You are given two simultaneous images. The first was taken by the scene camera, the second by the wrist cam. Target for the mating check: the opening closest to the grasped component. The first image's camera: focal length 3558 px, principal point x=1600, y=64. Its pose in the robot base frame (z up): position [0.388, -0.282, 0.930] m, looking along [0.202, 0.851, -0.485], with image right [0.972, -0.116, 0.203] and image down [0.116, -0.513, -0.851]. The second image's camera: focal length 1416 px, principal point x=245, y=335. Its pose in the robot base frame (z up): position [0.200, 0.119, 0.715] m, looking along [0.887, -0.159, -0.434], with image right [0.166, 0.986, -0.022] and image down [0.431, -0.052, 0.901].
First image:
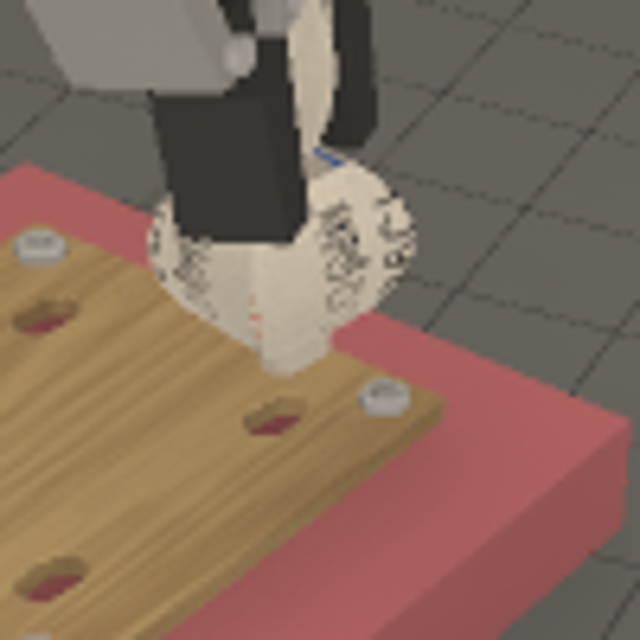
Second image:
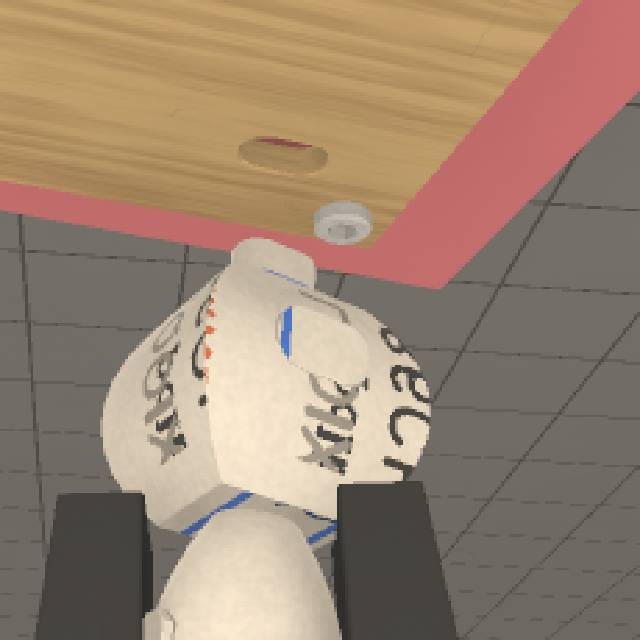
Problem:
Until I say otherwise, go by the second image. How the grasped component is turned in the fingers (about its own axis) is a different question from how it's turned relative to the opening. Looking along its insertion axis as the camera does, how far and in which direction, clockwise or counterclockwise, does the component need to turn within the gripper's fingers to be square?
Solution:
It needs to turn 32.2° counterclockwise in the fingers.
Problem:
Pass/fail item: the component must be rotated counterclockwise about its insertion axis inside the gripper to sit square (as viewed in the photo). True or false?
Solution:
True
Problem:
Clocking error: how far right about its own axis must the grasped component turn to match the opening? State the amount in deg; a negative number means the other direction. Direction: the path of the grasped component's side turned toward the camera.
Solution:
-12.9
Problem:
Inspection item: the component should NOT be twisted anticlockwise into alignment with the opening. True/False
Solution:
False
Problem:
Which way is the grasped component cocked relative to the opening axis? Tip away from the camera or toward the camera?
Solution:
Away
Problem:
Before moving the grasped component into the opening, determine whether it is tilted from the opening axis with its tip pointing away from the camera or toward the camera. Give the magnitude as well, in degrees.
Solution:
Away, 5.9°
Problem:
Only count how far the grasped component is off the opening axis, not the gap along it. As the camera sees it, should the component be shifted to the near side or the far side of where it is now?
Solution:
the near side
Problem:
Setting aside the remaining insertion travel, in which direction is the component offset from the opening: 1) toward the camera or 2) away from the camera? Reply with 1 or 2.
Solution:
2
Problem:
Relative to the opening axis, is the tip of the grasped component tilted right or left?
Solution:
Right
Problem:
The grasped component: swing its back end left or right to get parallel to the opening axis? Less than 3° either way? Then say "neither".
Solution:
neither
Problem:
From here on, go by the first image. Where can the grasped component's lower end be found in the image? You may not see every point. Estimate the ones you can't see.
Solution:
x=295, y=356
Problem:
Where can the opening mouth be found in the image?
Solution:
x=276, y=415
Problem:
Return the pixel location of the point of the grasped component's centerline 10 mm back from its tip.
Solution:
x=287, y=292
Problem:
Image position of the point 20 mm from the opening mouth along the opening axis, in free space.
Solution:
x=279, y=286
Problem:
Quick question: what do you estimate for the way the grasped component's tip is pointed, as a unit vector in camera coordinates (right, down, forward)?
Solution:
[-0.10, 0.84, 0.53]
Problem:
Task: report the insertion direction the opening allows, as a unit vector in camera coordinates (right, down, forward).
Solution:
[-0.20, 0.85, 0.49]
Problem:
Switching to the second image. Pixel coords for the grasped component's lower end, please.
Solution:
x=273, y=259
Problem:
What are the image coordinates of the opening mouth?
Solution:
x=283, y=157
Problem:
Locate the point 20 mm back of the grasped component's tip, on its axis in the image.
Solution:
x=261, y=437
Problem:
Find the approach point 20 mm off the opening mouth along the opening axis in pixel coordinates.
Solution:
x=281, y=335
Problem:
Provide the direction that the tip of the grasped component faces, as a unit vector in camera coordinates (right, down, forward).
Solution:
[0.07, -0.85, 0.52]
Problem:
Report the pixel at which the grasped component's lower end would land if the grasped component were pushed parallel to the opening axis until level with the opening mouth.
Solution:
x=275, y=170
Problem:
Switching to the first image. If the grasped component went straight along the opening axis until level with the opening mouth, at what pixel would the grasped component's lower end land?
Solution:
x=293, y=422
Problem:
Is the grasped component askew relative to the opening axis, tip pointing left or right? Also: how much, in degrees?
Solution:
Right, 6.3°
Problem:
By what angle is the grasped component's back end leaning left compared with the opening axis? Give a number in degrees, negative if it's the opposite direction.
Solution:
6.3
